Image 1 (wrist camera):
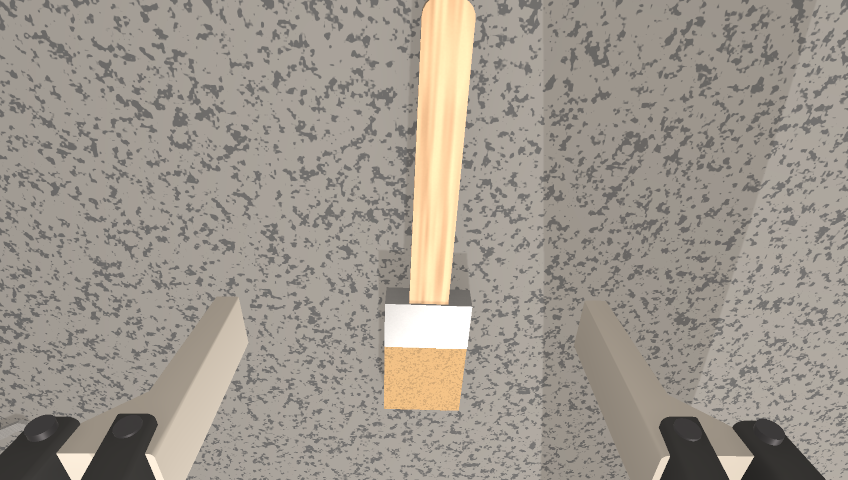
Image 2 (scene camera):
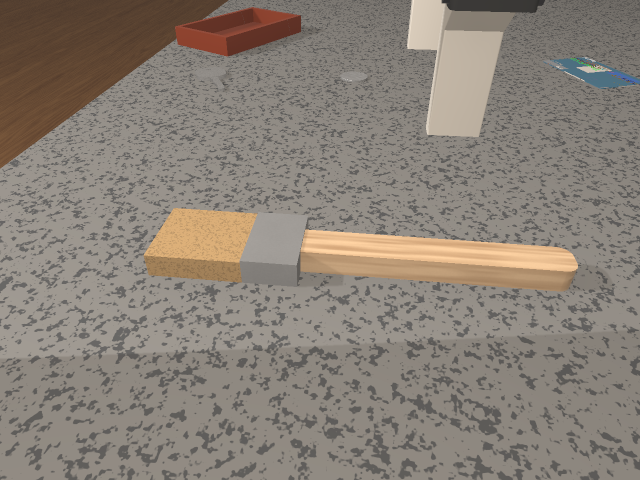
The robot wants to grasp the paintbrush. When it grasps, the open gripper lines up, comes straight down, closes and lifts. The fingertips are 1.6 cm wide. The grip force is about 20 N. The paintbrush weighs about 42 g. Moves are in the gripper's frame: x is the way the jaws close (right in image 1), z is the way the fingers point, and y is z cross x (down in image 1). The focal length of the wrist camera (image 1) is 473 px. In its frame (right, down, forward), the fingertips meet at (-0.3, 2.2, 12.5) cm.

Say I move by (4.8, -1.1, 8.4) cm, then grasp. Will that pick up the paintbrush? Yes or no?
No
